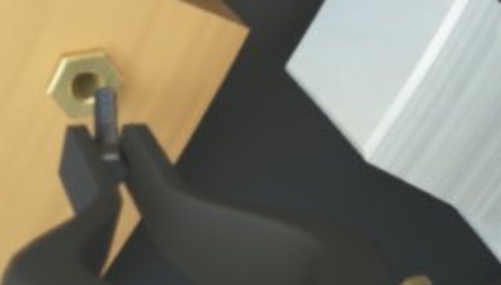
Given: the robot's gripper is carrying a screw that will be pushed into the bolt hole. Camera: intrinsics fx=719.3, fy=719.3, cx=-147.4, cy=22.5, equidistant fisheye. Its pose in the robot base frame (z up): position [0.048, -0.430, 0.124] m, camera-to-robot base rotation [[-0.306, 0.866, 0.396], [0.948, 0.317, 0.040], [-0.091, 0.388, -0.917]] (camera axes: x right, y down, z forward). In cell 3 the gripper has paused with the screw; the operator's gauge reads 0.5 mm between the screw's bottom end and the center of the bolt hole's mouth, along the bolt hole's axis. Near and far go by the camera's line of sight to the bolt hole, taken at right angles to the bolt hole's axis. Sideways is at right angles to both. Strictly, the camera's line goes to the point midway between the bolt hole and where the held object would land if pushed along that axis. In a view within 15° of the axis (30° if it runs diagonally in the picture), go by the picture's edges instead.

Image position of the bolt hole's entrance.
(86, 87)
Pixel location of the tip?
(104, 95)
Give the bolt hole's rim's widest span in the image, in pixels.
32 px
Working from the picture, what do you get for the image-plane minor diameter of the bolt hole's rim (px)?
28 px
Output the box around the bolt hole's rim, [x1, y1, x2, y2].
[70, 72, 102, 101]
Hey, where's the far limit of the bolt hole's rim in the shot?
(92, 99)
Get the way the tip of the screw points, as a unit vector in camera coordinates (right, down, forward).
[0.27, -0.48, 0.83]
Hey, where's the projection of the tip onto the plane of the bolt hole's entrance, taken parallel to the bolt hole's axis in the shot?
(104, 94)
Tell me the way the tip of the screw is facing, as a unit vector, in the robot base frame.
[-0.17, 0.14, -0.98]
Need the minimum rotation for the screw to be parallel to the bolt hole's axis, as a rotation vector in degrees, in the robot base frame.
[-8, -10, 0]
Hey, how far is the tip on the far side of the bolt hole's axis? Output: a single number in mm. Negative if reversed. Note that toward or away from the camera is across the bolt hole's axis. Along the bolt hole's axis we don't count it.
+2.7
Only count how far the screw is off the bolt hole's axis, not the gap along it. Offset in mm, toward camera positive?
-2.7 mm
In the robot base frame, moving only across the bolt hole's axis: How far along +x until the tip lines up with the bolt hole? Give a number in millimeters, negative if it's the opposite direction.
-0.1
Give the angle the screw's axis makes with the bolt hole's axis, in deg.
13 deg
